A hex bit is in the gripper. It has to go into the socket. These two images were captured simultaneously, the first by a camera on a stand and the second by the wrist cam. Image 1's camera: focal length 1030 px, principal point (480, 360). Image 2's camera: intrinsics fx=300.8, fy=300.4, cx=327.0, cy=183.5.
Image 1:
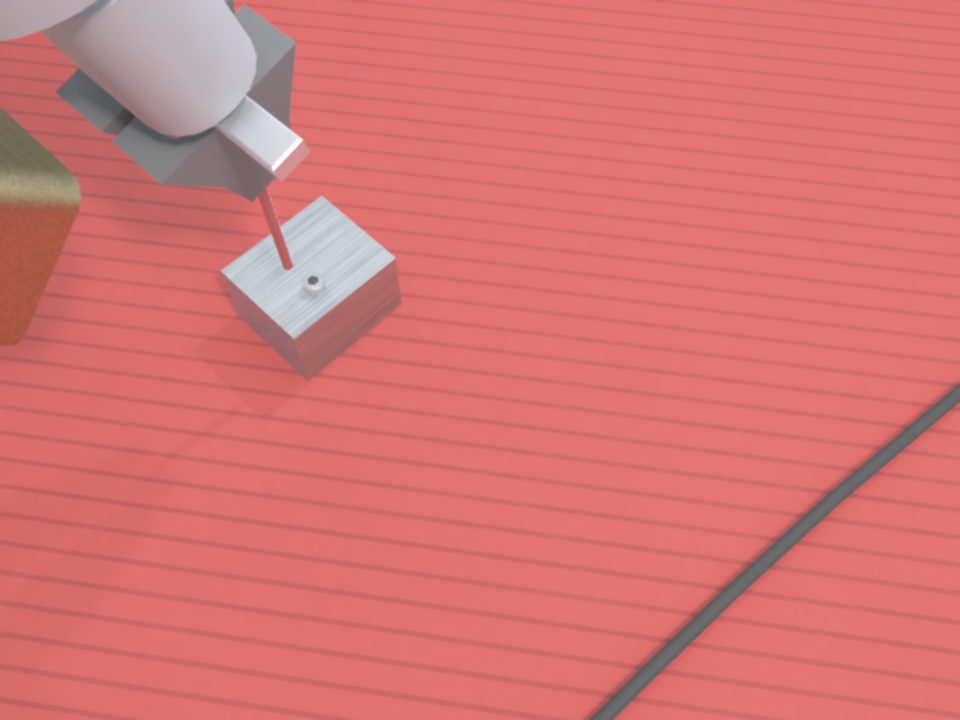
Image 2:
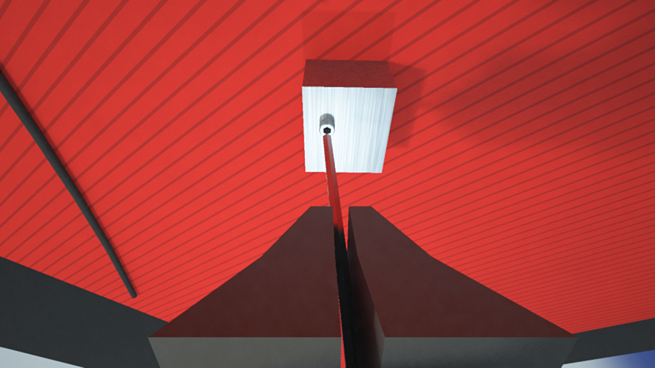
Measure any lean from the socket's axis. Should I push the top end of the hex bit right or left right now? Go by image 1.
Right
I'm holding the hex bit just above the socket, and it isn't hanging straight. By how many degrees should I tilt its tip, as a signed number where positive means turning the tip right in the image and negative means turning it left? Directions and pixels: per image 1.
-2°
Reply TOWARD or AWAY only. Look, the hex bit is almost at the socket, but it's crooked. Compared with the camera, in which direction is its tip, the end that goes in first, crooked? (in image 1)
TOWARD
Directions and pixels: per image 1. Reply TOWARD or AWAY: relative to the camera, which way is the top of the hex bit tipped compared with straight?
AWAY
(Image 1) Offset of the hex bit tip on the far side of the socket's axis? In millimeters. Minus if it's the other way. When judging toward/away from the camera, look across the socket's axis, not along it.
-3.4
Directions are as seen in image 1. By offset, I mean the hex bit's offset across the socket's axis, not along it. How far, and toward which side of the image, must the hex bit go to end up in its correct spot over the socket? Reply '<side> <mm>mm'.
right 6.3mm
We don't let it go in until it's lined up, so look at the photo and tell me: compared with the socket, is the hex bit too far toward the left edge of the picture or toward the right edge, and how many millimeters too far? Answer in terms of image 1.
Toward the left edge, 6.3 mm
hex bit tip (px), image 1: (288, 266)
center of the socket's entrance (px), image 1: (313, 280)
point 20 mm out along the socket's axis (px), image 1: (303, 244)
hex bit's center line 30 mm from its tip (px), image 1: (265, 202)
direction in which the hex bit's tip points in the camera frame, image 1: [0.06, 0.54, 0.84]
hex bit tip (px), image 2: (326, 137)
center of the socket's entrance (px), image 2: (327, 130)
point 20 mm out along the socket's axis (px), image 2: (326, 159)
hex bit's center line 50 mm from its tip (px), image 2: (340, 249)
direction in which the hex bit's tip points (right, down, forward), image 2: [-0.07, -0.68, 0.73]
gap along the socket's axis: 15.4 mm
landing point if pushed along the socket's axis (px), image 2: (327, 115)
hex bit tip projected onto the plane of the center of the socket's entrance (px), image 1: (296, 293)
